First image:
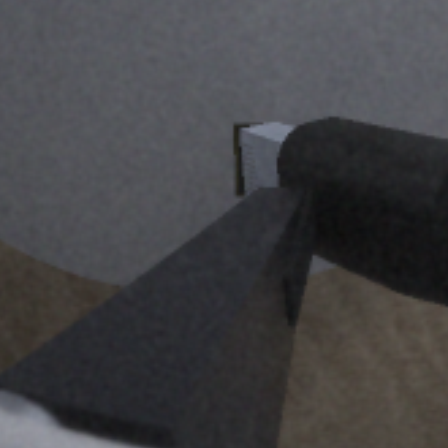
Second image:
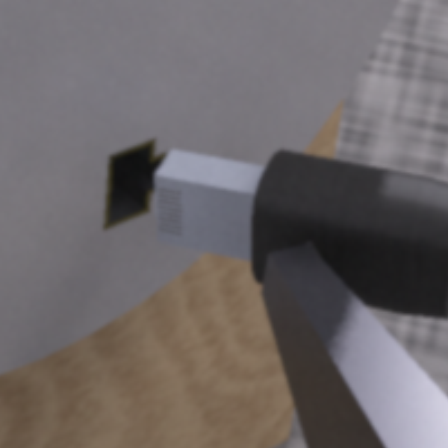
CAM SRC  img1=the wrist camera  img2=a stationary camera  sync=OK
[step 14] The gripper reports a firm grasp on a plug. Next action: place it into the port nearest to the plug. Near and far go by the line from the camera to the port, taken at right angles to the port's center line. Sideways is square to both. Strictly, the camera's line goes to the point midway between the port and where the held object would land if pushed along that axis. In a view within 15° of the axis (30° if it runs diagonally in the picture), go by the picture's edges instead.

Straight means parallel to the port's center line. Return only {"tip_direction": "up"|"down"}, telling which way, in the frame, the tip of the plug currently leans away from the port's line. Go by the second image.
{"tip_direction": "down"}
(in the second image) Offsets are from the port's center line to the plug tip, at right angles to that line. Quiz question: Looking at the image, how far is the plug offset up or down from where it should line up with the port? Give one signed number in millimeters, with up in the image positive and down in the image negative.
+1.9 mm
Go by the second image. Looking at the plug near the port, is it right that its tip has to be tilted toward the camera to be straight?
No
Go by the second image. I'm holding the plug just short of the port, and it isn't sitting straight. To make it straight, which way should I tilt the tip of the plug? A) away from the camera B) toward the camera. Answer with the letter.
A
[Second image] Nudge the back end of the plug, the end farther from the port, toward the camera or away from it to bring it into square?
Toward the camera
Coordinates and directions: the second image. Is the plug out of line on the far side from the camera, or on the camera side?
On the camera side, 2.4 mm.
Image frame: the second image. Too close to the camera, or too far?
Too close.
